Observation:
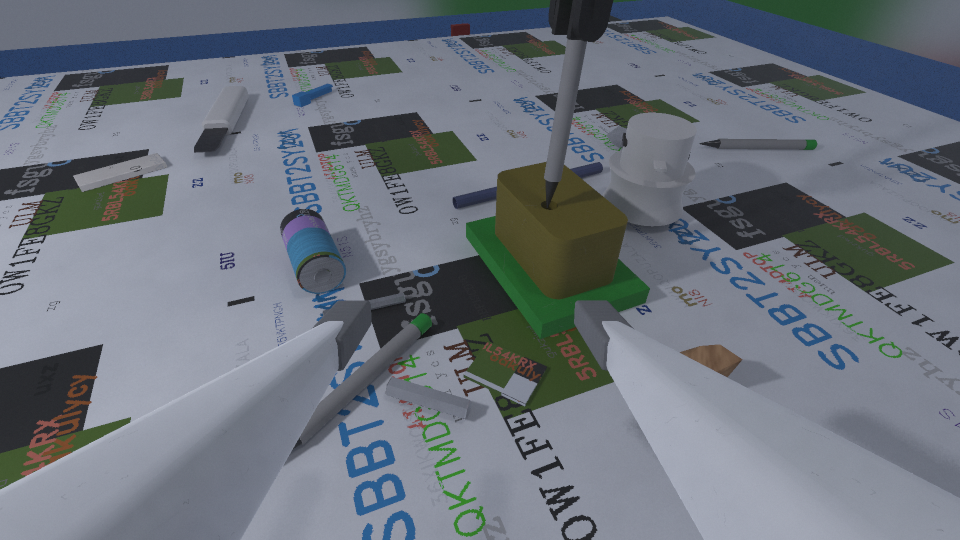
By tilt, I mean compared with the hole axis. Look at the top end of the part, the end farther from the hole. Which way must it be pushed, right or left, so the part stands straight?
Left

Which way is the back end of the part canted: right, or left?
It's canted right.

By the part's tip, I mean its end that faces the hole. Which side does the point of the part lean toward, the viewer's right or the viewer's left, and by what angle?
The viewer's left, 3°

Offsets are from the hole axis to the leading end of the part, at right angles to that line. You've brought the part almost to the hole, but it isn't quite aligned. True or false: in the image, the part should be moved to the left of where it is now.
False

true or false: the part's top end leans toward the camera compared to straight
false

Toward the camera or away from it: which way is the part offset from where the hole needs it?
Toward

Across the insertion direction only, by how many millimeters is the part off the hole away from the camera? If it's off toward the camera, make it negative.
-3 mm
